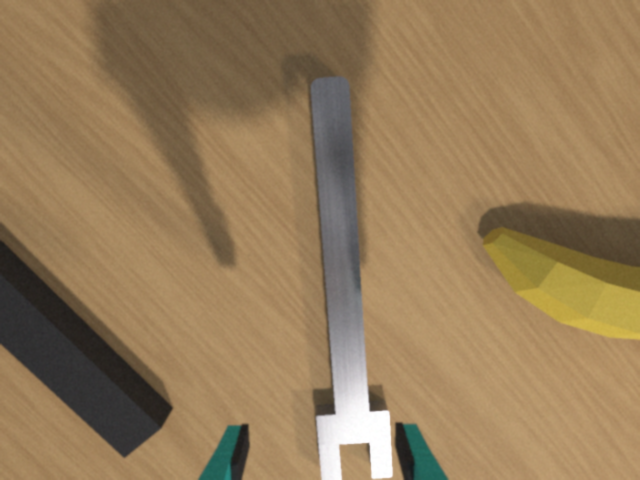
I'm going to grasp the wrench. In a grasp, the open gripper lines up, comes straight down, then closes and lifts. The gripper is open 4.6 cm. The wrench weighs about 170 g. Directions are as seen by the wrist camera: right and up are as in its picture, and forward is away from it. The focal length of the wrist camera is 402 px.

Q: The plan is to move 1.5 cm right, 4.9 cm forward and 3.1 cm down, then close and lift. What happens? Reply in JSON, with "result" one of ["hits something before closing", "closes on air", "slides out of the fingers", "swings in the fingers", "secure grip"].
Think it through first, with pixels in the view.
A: Open fingertips: [302, 451] and [407, 450]
Their height above the table: 0.5 cm
Way in: clear.
The fingers overlap it by 0.3 cm from their tips.
Width at the pads: 3.0 cm
Once gripped, the pads press on it head-on.
Weight: about 170 g
Center of mass: [345, 312], 6.4 cm horizontally from the middle of where it's gripped
The pads can hold that.
Answer: {"result": "secure grip"}

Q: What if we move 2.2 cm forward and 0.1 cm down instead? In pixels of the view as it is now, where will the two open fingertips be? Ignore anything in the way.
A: [259, 410] and [383, 408]

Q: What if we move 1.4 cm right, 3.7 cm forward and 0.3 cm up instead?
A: [299, 384] and [412, 383]

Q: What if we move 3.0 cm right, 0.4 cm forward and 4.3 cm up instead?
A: [342, 297] and [482, 296]

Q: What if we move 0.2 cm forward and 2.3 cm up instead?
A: [250, 360] and [393, 358]

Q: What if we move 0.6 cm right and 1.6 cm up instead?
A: [269, 382] and [414, 381]
